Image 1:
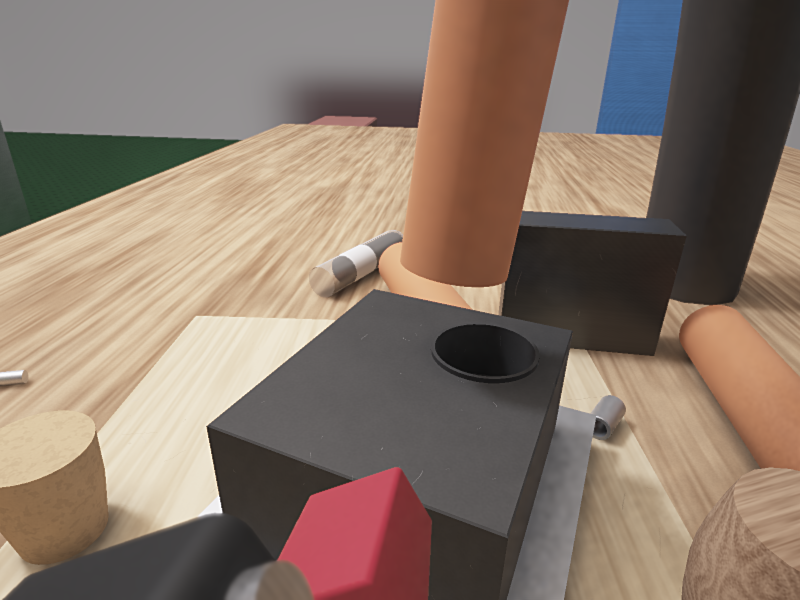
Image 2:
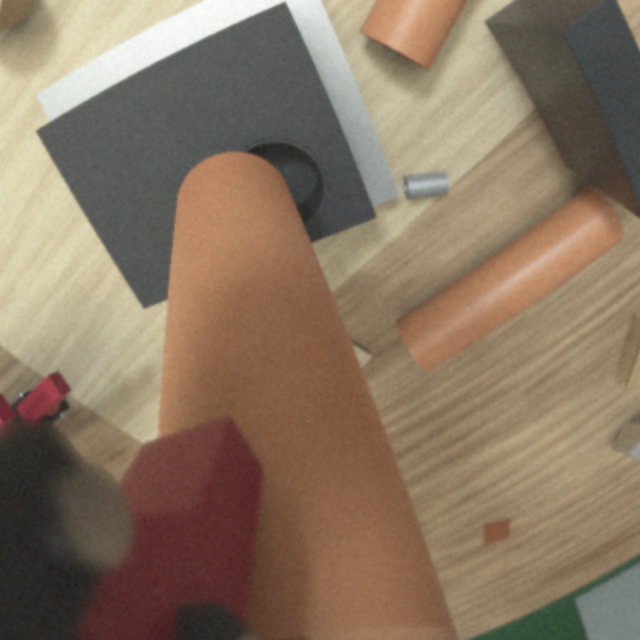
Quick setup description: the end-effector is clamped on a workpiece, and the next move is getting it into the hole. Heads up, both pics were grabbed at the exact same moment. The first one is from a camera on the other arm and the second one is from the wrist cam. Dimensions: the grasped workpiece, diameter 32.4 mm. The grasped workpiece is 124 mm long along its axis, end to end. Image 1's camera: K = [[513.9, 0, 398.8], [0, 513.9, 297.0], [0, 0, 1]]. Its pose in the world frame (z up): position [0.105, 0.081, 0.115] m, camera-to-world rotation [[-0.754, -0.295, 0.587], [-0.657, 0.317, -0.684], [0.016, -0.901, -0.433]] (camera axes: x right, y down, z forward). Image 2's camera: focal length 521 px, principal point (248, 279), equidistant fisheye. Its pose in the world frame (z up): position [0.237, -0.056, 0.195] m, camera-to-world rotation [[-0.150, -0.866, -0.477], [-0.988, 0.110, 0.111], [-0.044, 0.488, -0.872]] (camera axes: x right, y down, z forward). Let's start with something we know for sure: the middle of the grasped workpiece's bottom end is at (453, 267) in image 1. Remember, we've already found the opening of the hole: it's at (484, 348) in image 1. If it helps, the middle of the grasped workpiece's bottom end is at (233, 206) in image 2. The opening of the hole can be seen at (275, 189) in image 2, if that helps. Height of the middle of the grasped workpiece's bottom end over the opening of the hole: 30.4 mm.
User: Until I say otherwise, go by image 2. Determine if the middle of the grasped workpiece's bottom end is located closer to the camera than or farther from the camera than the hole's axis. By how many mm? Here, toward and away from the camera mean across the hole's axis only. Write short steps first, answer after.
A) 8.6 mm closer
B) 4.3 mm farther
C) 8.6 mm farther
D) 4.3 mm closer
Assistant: Image 2: tip at (233, 206), hole at (275, 189)
Image 1: tip at (453, 267), hole at (484, 348)
Let g be the gap along the axis, d the offset away from image 2's camera, and s the offset to the right in image 2
s ≈ -12.4 mm
In image 2 it looks 4.8 mm out along the axis: 0.33 g + 0.94 d + 0.1 s = 4.8
In image 1 it looks 23.0 mm out along the axis: 0.86 g - 0.34 d + 0.38 s = 23.0
Solving: g = 30.5 mm, d = -4.3 mm
Answer: D
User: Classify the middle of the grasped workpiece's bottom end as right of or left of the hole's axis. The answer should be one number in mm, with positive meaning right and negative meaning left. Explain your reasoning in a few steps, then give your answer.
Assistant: Tip at (233, 206), hole at (275, 189)
Gap along the axis ≈ 30.4 mm
Pushed straight in, it lands at (240, 173)
Its miss has a component of 36.5 px left
Scale that way ≈ 2.94 px/mm
Offset = 36.5 / 2.94 = 12.4 mm
Answer: -12.4
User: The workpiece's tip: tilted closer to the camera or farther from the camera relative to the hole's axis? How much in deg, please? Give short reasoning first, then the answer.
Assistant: If it were straight, the workpiece would be seen about 22° from end-on
It's seen about 23° from end-on
Its rear end leans 23 - 22 = 1° farther from the camera, so its tip points closer to the camera
Answer: Closer, 1°
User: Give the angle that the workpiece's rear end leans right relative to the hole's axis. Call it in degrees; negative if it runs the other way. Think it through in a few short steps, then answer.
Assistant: Tip at (233, 206)
50 mm back along its center line: (248, 302)
If it were straight, that would be at (216, 297)
The difference has a component of 32.1 px right
At about 4.98 px/mm, that's 32.1 / 4.98 = 6.4 mm
Its rear end leans asin(6.4 / 50) = 7° that way, so its tip points left
Answer: 7
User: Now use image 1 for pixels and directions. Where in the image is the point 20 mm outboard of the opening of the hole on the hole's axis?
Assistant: (490, 293)
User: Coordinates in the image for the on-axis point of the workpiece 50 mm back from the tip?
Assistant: (485, 88)
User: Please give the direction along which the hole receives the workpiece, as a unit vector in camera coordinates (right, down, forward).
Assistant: [-0.02, 0.90, 0.43]
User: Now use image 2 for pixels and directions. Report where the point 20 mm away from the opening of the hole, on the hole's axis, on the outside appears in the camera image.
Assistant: (275, 210)
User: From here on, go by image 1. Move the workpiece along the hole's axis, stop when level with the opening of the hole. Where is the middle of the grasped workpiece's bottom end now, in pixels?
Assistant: (447, 353)
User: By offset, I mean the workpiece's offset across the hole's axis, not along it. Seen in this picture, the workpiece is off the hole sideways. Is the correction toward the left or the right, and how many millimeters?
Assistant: Toward the right, 11.8 mm
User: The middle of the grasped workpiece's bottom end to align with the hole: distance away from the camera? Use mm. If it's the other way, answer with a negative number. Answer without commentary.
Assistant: 5.8
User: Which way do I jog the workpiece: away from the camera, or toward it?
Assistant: away
